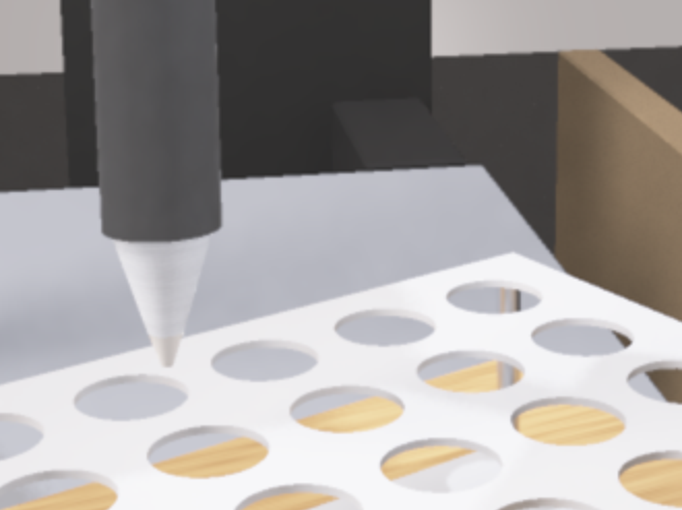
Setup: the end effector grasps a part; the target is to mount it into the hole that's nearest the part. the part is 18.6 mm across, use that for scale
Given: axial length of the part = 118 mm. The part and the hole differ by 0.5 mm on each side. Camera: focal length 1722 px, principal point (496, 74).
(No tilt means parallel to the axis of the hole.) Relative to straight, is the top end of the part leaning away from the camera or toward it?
It leans 4 degrees away from the camera.
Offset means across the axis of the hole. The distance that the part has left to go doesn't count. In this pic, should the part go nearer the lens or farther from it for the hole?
Nearer
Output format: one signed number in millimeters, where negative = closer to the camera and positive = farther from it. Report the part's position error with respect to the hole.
1
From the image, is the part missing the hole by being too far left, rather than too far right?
Yes
